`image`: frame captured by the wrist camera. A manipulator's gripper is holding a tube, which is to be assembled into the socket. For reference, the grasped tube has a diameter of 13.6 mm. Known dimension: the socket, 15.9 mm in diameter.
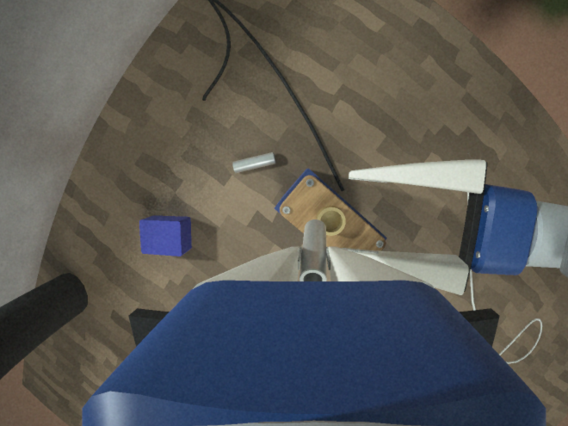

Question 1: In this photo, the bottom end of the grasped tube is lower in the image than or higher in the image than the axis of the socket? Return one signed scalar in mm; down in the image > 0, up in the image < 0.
-0.3

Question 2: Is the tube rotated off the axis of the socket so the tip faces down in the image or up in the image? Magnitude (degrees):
22 deg up

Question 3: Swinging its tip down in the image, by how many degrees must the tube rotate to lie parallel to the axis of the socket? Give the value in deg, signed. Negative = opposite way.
22

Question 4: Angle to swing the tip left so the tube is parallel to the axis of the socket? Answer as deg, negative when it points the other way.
4

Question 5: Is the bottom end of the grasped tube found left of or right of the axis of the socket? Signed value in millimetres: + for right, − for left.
-12.7

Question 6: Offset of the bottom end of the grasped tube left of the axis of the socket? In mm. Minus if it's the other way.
12.7

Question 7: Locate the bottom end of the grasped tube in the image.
(315, 228)

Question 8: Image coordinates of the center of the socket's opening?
(331, 221)

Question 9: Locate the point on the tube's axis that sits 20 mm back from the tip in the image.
(314, 247)

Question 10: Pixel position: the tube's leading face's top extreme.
(315, 219)

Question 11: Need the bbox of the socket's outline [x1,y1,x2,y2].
[320, 210, 342, 232]

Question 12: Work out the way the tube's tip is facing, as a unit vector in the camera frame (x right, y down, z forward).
[0.03, -0.52, 0.85]

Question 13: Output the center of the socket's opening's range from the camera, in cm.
21.9 cm

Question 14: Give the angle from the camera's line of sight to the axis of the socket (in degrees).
11

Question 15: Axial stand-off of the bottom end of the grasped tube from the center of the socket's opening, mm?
Unclear from nearly end-on: probably 21 to 44 mm. A side view would help.

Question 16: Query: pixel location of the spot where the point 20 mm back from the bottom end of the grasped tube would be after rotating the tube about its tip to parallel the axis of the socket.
(316, 235)

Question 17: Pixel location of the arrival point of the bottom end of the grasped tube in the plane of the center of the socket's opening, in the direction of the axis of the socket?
(313, 221)

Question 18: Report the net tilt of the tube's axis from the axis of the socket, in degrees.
22
